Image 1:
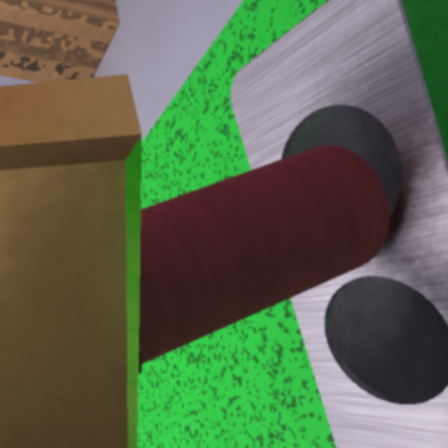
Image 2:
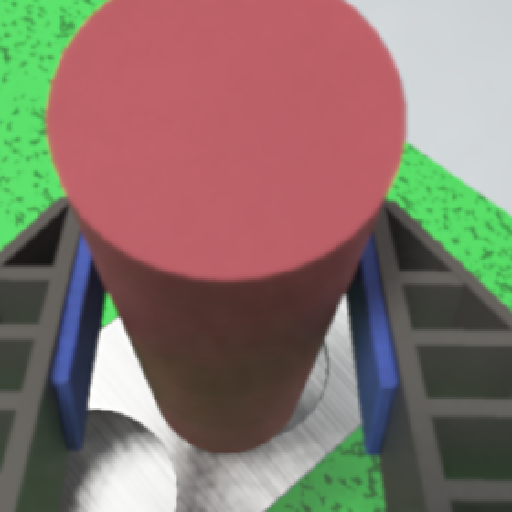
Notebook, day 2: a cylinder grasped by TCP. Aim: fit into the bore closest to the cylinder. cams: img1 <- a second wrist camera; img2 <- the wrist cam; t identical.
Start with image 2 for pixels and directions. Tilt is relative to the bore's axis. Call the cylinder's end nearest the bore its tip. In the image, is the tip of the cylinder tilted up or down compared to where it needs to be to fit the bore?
down

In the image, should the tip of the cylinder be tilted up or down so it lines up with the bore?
up

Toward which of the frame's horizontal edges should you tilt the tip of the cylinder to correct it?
Toward the top edge

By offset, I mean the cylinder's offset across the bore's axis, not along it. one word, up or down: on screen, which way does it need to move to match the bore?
up

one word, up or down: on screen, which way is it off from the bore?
down

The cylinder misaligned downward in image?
Yes

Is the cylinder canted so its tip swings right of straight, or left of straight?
Right

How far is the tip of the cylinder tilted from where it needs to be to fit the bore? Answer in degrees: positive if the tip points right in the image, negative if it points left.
+5°

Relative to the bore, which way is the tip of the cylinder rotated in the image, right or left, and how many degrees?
Right, 5 degrees

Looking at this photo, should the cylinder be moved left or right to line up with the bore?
It should be moved right.

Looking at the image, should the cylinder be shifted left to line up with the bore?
No

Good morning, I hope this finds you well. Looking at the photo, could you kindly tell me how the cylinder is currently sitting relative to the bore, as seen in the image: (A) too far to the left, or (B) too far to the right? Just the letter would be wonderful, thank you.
A
